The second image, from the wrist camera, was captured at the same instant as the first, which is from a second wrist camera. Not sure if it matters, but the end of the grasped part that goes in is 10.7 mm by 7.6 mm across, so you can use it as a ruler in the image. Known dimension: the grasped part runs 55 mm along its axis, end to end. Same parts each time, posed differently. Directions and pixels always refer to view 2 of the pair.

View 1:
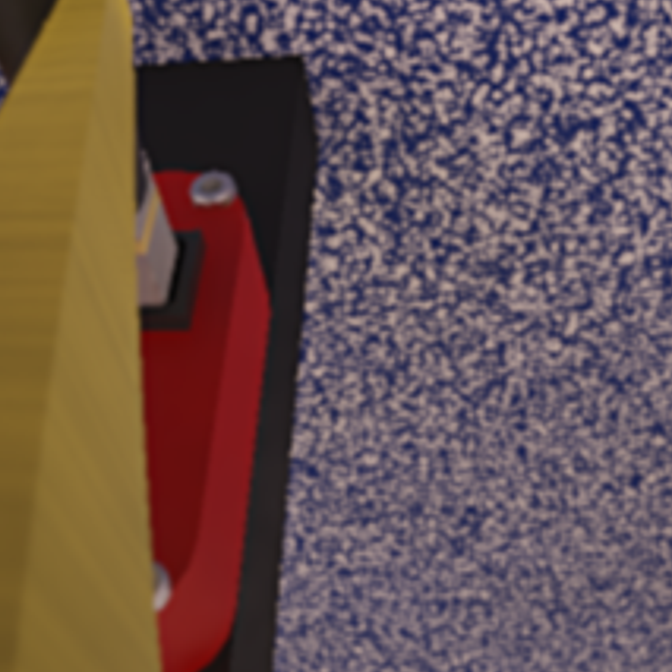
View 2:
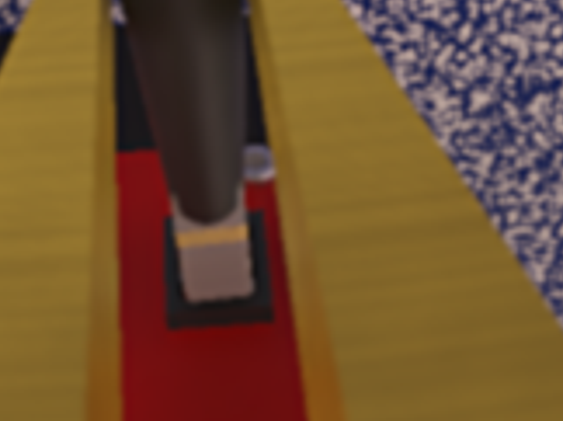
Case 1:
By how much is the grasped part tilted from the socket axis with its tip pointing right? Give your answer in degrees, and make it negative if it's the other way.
+2
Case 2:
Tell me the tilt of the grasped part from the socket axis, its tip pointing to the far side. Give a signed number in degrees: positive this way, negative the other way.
-2
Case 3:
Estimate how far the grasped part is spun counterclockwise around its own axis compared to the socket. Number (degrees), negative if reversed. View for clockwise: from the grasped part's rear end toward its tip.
+1
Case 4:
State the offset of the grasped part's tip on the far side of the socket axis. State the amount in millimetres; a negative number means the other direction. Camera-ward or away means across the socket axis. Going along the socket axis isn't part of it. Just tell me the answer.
-2
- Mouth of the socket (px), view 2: (216, 259)
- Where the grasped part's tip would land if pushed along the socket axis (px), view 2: (216, 270)

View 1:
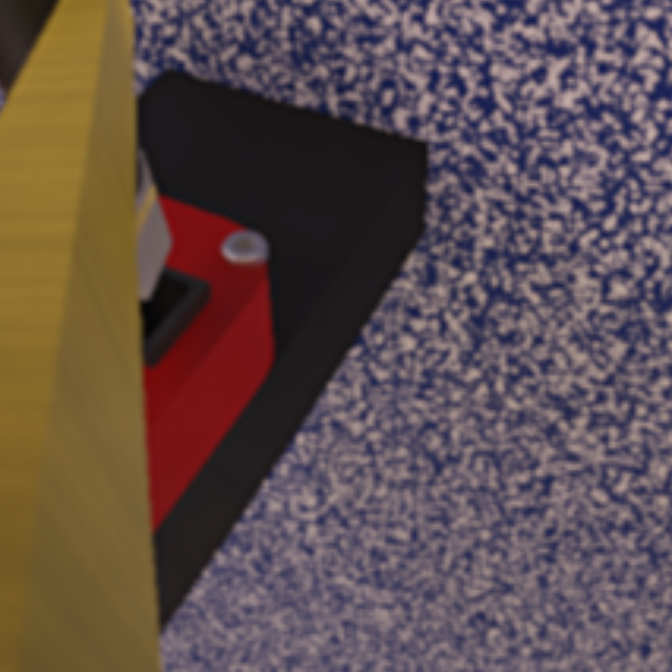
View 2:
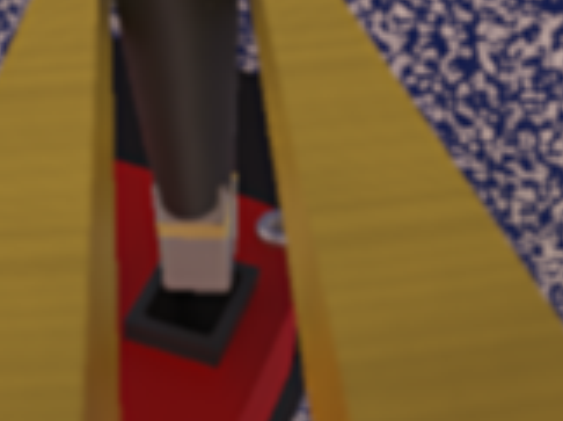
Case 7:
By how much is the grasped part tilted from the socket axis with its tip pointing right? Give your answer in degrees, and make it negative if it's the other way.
+6
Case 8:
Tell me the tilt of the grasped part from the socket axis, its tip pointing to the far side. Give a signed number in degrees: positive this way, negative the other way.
+4
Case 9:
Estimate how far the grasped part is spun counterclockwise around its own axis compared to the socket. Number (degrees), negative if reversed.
+15
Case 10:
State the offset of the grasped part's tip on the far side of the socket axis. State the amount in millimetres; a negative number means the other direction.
-2
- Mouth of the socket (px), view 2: (194, 294)
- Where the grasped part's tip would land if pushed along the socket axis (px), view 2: (197, 307)

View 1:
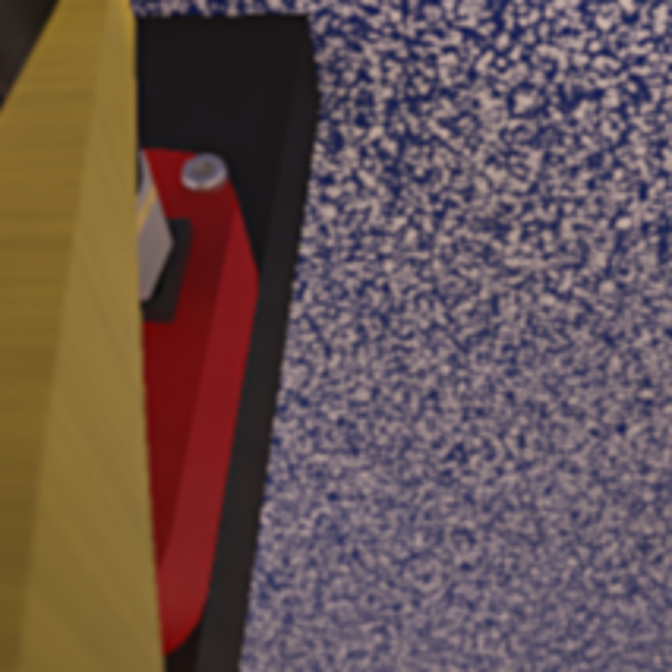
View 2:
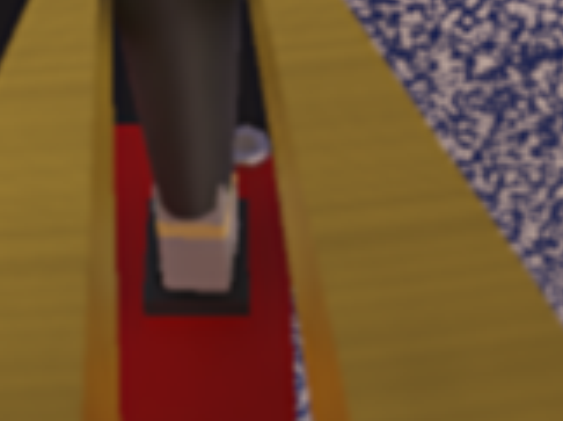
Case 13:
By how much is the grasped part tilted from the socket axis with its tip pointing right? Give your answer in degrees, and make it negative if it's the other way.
+1
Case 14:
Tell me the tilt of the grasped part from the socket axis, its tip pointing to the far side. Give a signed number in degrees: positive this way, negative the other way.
-6
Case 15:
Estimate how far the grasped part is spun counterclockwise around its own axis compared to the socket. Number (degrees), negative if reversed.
-6
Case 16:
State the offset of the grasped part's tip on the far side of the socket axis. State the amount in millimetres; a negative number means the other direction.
-2
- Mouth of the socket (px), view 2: (197, 247)
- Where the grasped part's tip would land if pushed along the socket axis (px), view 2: (201, 261)

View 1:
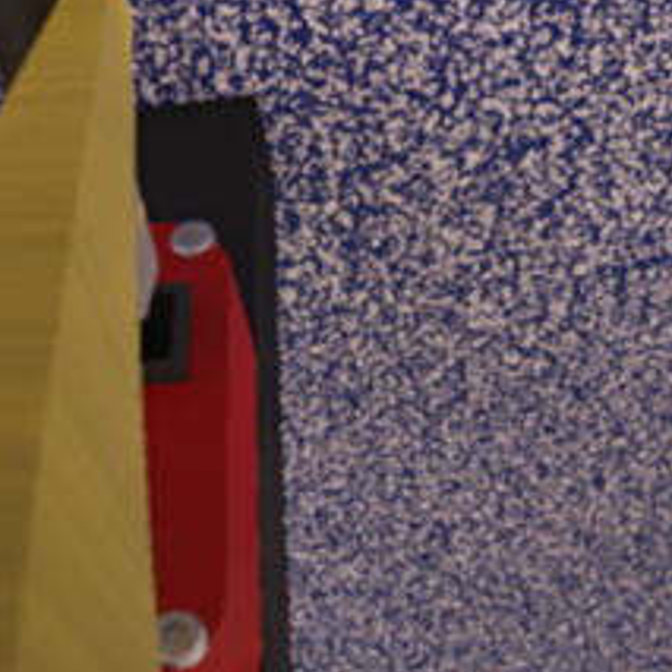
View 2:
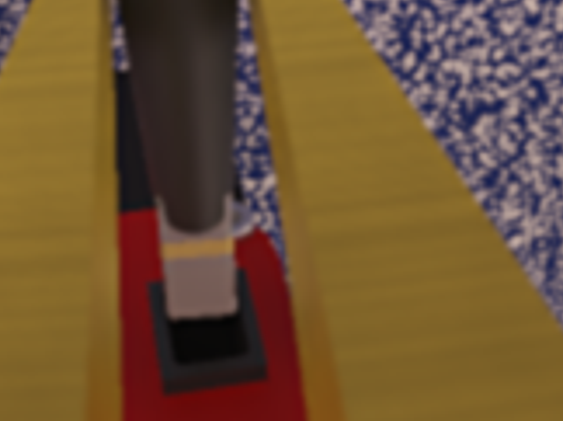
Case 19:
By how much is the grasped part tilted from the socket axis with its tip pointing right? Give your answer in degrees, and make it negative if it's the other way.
-1
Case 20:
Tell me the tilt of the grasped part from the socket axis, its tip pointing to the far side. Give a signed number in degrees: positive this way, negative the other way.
-6
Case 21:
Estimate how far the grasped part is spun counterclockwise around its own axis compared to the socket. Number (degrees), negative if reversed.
-5
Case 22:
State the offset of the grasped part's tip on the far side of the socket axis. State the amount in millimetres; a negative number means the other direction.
0
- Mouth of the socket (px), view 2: (205, 321)
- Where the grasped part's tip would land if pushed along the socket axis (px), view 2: (203, 324)

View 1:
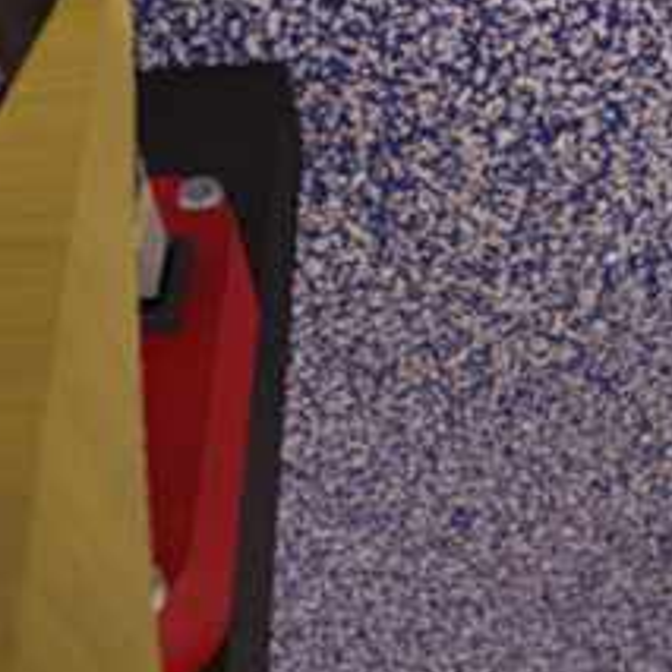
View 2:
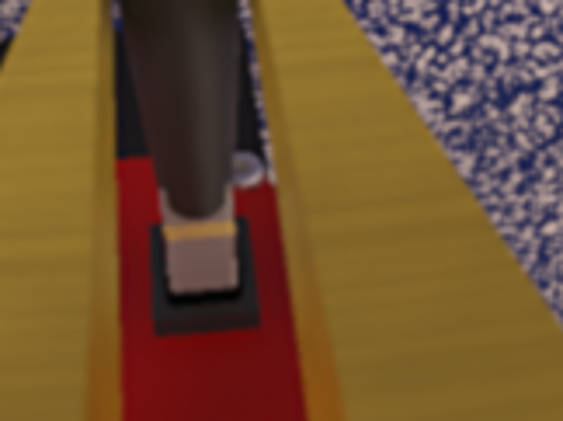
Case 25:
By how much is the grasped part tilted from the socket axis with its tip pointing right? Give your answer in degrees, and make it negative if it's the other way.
0
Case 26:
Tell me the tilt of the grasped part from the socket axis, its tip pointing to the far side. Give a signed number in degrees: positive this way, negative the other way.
0
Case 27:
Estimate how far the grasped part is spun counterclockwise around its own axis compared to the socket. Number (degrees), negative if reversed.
0
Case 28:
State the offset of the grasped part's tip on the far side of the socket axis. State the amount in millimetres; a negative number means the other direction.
0
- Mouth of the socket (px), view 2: (202, 266)
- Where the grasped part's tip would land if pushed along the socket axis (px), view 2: (202, 266)

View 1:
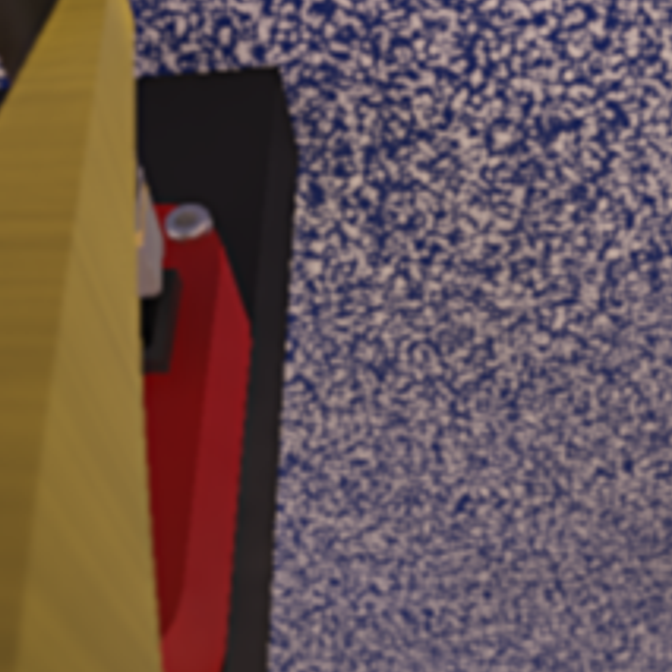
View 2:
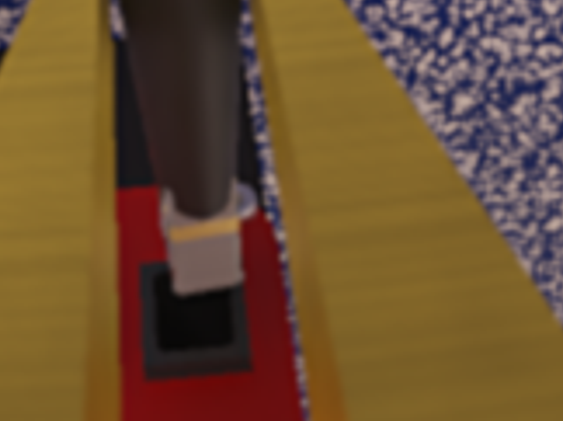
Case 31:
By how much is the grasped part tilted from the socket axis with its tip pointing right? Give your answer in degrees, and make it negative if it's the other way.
-1
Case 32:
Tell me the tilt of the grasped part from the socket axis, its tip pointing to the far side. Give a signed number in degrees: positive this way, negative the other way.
-2
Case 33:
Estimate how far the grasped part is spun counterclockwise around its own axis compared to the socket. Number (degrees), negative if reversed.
+7
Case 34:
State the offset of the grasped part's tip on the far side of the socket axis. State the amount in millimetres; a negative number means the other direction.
+5
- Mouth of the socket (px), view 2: (193, 308)
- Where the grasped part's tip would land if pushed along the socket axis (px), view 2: (203, 273)
